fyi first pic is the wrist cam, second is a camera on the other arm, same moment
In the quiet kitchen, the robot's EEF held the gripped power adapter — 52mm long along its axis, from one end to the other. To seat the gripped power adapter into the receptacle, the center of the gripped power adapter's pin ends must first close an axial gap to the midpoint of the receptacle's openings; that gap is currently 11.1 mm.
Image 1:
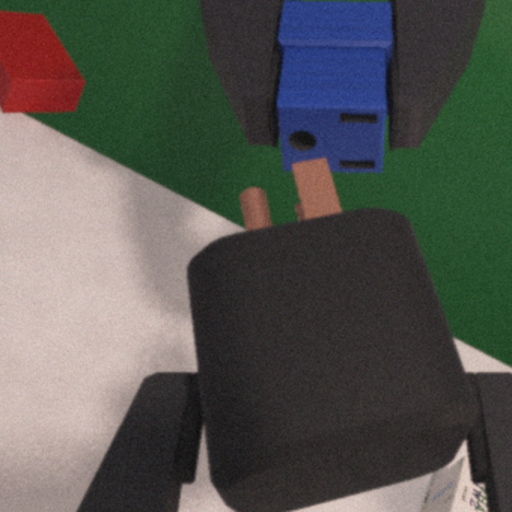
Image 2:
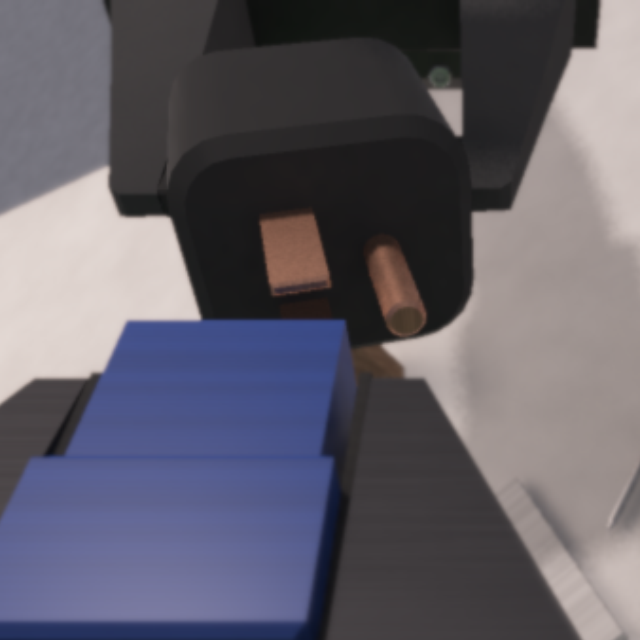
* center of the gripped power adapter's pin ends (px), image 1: [283, 187]
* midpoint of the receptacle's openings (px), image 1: [331, 141]
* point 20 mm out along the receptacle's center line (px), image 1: [327, 219]
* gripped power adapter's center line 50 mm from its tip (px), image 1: [347, 459]
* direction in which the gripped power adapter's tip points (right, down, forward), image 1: [-0.24, -0.78, 0.58]
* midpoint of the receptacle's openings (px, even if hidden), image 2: [257, 386]
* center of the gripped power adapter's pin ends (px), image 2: [356, 329]
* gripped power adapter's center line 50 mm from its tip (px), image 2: [308, 154]
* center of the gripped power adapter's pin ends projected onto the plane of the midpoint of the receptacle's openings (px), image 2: [344, 397]
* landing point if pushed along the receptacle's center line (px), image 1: [288, 146]
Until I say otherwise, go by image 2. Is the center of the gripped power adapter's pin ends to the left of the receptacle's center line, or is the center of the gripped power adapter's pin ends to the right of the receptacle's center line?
right
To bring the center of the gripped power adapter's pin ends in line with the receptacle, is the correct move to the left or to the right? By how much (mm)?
left, 8.8 mm
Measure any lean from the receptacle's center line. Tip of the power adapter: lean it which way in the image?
Left
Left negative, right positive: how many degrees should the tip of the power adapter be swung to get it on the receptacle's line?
-13°
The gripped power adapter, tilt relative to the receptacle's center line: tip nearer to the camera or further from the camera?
nearer
